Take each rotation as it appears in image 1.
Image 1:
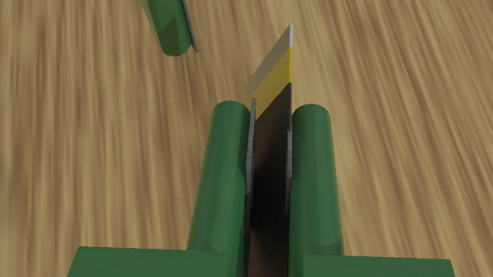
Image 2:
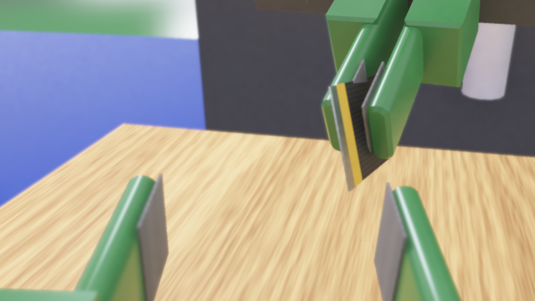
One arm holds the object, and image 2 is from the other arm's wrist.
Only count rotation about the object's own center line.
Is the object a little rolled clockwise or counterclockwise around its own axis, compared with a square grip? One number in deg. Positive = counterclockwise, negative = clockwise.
-17
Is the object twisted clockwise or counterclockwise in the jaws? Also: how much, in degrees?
Clockwise, 17°
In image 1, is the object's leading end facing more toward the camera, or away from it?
Away
